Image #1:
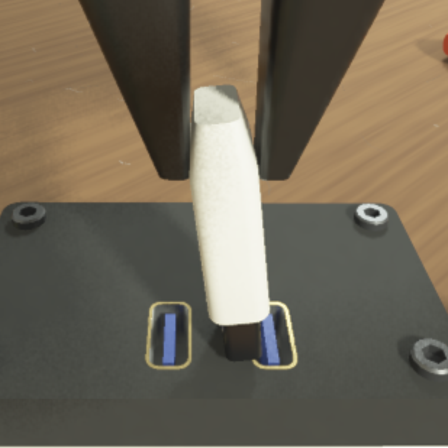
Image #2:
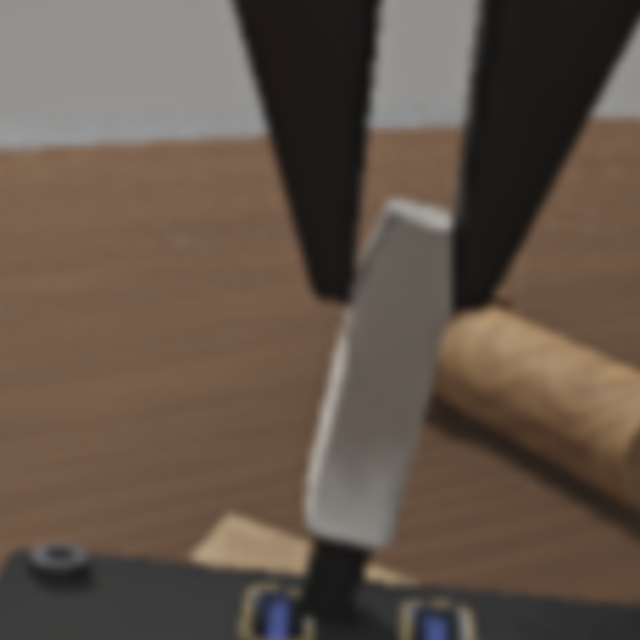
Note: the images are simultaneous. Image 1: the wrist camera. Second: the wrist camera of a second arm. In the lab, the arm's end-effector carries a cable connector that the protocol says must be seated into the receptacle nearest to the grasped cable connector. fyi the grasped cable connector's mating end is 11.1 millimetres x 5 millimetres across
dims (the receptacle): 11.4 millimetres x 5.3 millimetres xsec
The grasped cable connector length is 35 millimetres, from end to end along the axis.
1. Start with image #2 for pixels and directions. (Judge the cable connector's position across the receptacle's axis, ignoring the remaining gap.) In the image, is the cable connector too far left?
No
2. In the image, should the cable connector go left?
Yes
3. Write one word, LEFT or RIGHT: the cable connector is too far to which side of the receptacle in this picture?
RIGHT
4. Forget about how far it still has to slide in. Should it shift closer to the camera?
Yes
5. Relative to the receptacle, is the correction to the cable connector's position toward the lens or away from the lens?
Toward the lens
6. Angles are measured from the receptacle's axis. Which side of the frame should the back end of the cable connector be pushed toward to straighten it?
Left
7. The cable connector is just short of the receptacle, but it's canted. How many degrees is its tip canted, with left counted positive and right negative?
+7°
